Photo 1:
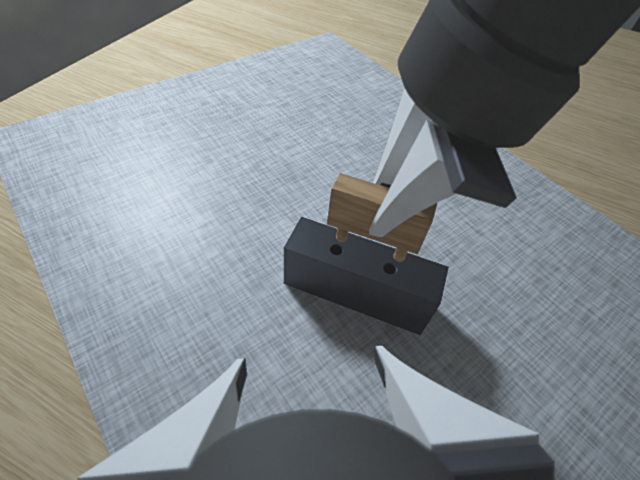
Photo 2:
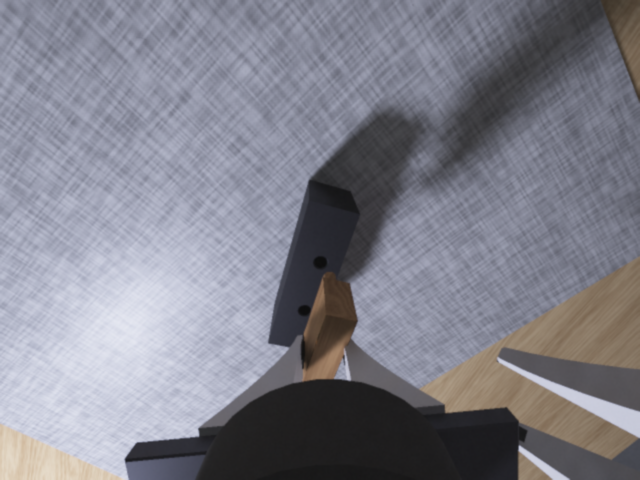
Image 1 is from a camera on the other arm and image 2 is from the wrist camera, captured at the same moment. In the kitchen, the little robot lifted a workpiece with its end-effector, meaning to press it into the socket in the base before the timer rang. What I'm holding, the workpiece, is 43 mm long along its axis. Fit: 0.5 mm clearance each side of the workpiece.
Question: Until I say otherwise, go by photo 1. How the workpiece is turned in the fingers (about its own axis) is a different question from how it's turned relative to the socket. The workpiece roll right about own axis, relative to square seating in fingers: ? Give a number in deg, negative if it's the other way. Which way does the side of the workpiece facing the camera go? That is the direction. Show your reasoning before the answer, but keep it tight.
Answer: Across its leading end, its midline runs from x=336, y=236 to x=404, y=259
Square in the fingers, that would run from x=334, y=246 to x=404, y=249
So it's rolled about 21° left
Final answer: -21
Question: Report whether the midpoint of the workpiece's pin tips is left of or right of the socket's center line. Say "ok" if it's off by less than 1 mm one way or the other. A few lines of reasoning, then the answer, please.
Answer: Leading end at x=369, y=247, socket at x=363, y=258
Gap along the axis ≈ 16.8 mm
Pushed straight in, it lands at x=365, y=264
Its miss has a component of 3.3 px right
Scale that way ≈ 1.66 px/mm
Offset = 3.3 / 1.66 = 2.0 mm
Final answer: right
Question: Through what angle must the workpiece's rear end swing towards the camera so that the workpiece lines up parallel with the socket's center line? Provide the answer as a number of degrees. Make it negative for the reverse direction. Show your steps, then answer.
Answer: If it were straight, the workpiece would be seen about 38° from end-on
It's seen about 38° from end-on
Its rear end leans 38 - 38 = 0°
Final answer: 0
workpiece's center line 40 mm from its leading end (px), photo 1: x=383, y=199
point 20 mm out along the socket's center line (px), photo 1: x=368, y=238
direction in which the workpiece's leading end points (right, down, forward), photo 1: [-0.06, 0.61, 0.79]
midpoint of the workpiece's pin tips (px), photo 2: x=320, y=303
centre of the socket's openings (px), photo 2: x=312, y=287
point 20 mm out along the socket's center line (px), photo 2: x=313, y=308
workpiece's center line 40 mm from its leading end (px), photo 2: x=323, y=360
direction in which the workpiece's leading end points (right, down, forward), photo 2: [-0.05, -0.44, 0.90]
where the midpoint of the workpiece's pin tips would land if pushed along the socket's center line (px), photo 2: x=319, y=285
